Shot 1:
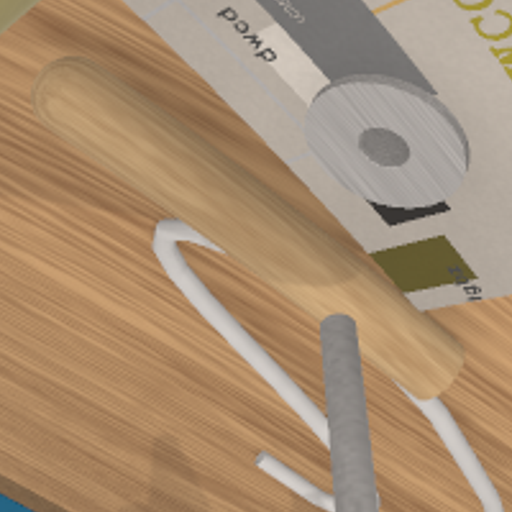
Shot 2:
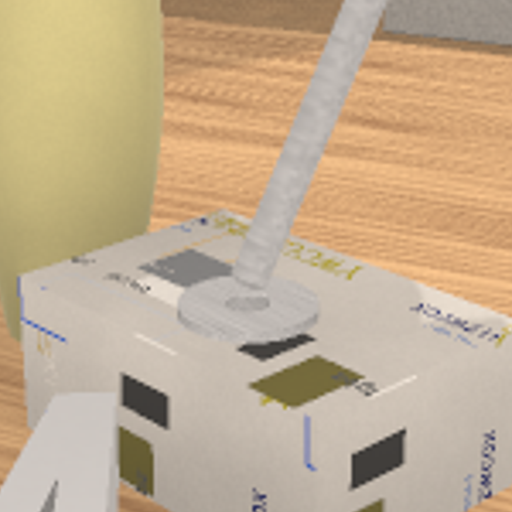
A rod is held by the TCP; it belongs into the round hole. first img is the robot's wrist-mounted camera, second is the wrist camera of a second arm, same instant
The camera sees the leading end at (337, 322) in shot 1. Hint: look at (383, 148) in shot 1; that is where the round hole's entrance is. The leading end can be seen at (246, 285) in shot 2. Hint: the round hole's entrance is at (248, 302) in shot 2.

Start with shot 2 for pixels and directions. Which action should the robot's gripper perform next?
Tilt the rod's rear end 22° left and 14° closer to the camera, pivoting on its leading end. Move the rod 22 mm farther from the camera. Then push it straight in.
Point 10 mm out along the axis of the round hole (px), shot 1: (358, 204)
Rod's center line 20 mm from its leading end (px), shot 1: (349, 437)
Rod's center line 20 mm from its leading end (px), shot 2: (307, 139)
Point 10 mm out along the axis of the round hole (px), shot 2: (248, 237)
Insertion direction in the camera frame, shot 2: [0.01, 0.91, 0.41]
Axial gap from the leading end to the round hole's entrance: 12 mm
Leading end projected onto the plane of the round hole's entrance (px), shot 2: (246, 370)
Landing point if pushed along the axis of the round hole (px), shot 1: (366, 257)

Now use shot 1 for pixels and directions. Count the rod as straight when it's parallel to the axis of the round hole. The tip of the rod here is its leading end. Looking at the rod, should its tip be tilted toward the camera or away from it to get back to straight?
toward
